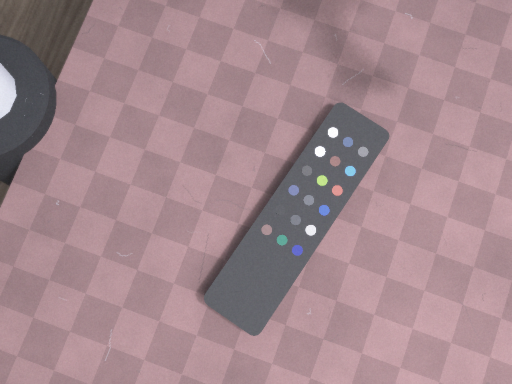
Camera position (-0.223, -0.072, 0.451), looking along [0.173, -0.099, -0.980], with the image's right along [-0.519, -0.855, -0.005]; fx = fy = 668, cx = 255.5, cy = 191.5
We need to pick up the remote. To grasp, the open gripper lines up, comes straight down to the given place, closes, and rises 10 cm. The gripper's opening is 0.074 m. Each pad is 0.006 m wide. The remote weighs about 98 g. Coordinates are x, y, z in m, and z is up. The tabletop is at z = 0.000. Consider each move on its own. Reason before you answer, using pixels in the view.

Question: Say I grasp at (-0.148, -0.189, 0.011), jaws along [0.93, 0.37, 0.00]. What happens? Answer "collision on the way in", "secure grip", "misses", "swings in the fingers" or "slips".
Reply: Open fingertips: (304, 110) and (393, 173)
Their height above the table: 0.011 m
Way in: clear.
The fingers overlap it by 0.007 m from their tips.
Width at the pads: 0.043 m
Once gripped, the pads press on it head-on.
Weight: about 98 g
Center of mass: (298, 217), 0.062 m horizontally from the middle of where it's gripped
The pads can hold that.
Answer: secure grip

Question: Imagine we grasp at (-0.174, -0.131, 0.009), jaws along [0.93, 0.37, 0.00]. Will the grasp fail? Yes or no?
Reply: Open fingertips: (252, 184) and (341, 249)
Their height above the table: 0.009 m
Way in: clear.
The fingers overlap it by 0.008 m from their tips.
Width at the pads: 0.042 m
Once gripped, the pads press on it head-on.
Weight: about 98 g
Center of mass: (298, 217), 0.001 m horizontally from the middle of where it's gripped
The pads can hold that.
Answer: No

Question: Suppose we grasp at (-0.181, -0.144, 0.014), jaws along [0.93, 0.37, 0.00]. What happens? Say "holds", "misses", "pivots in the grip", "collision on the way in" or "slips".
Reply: Open fingertips: (274, 181) and (364, 247)
Their height above the table: 0.014 m
Way in: clear.
The fingers overlap it by 0.004 m from their tips.
Width at the pads: 0.043 m
Once gripped, the pads press on it head-on.
Weight: about 98 g
Center of mass: (298, 217), 0.010 m horizontally from the middle of where it's gripped
The pads can hold that.
Answer: holds

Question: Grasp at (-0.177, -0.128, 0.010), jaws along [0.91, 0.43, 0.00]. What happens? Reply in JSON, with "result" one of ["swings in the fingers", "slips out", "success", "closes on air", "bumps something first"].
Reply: Open fingertips: (248, 192) and (341, 253)
Their height above the table: 0.010 m
Way in: clear.
The fingers overlap it by 0.007 m from their tips.
Width at the pads: 0.042 m
Once gripped, the pads press on it head-on.
Weight: about 98 g
Center of mass: (298, 217), 0.005 m horizontally from the middle of where it's gripped
The pads can hold that.
Answer: {"result": "success"}

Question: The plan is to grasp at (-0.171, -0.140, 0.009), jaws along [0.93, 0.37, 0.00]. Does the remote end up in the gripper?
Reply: Open fingertips: (262, 174) and (351, 239)
Their height above the table: 0.009 m
Way in: clear.
The fingers overlap it by 0.008 m from their tips.
Width at the pads: 0.042 m
Once gripped, the pads press on it head-on.
Weight: about 98 g
Center of mass: (298, 217), 0.010 m horizontally from the middle of where it's gripped
The pads can hold that.
Answer: Yes.
